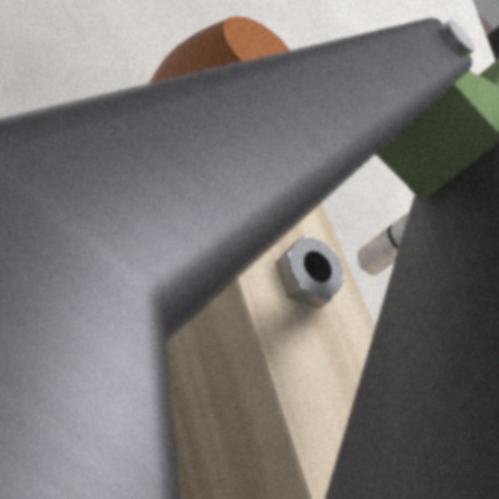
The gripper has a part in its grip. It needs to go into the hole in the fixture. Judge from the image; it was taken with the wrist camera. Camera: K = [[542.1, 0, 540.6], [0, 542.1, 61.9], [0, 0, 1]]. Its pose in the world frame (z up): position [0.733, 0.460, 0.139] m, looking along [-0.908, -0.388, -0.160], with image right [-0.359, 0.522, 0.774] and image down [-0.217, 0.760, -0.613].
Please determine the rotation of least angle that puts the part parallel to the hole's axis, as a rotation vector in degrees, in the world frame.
[0, 0, 0]
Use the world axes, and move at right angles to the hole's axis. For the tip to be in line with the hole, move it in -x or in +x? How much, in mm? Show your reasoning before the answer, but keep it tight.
Move down in the image ≈ -5.4 mm, along [-0.33, 0.95, 0.00]
Move away from the camera ≈ -1.9 mm, along [-0.95, -0.33, 0.00]
x: -5.4 × -0.33 + -1.9 × -0.95 = 3.6 mm
=> +x, 3.6 mm
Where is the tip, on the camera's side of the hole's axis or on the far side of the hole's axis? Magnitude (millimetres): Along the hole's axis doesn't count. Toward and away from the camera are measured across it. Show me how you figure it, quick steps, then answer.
Tip at [366, 263], hole at [317, 266]
Gap along the axis ≈ 7.7 mm
Pushed straight in, it lands at [338, 284]
Its miss has a component of 6.7 px away from the camera
Scale that way ≈ 3.5 px/mm
Offset = 6.7 / 3.5 = 1.9 mm
=> Far side, 1.9 mm
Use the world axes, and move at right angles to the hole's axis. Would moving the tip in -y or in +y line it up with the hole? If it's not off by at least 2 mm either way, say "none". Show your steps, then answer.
Move down in the image ≈ -5.4 mm, along [-0.33, 0.95, 0.00]
Move away from the camera ≈ -1.9 mm, along [-0.95, -0.33, 0.00]
y: -5.4 × 0.95 + -1.9 × -0.33 = -4.5 mm
=> -y
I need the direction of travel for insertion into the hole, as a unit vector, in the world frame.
[0.00, 0.00, -1.00]
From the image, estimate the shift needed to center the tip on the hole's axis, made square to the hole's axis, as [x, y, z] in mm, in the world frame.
[3.6, -4.5, 0.0]
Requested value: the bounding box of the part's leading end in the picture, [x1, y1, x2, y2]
[357, 253, 374, 273]
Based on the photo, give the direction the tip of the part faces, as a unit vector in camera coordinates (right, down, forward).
[-0.77, 0.61, 0.17]
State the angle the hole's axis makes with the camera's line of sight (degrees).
52 degrees
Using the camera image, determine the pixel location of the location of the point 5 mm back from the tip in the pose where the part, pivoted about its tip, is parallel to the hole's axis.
[384, 249]
